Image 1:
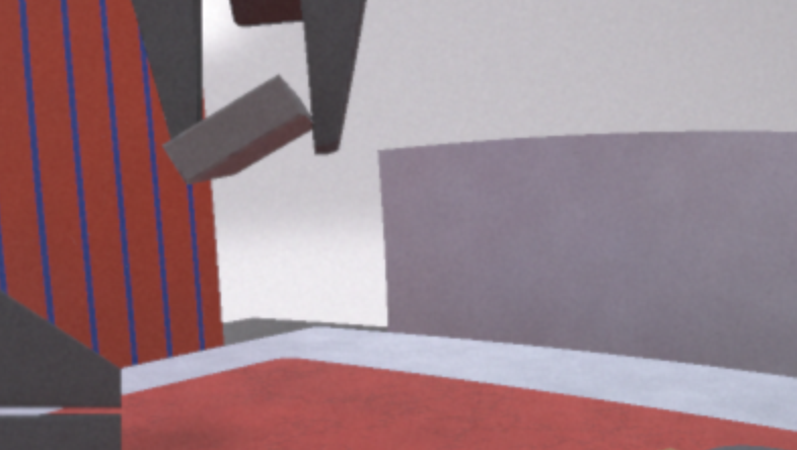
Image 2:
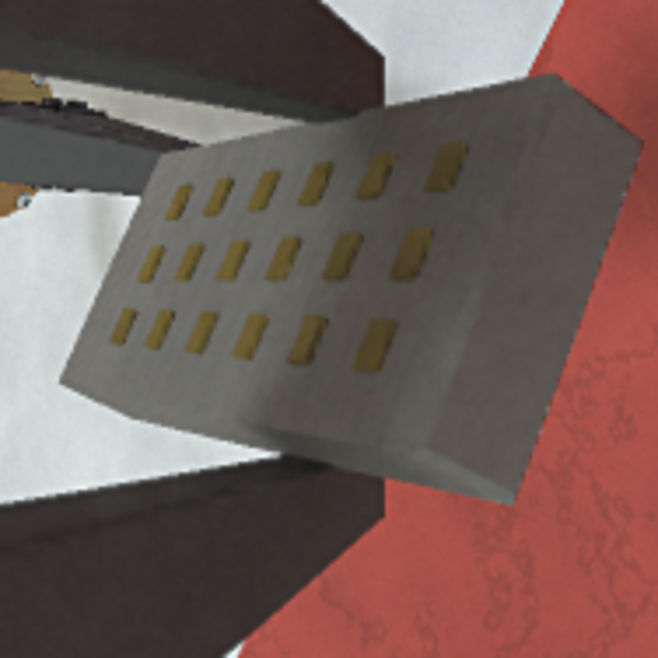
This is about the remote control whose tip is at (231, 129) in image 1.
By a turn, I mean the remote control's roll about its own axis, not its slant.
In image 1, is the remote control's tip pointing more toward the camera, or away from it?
toward
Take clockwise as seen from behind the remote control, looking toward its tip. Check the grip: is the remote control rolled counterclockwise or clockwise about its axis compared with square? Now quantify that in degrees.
26 degrees clockwise
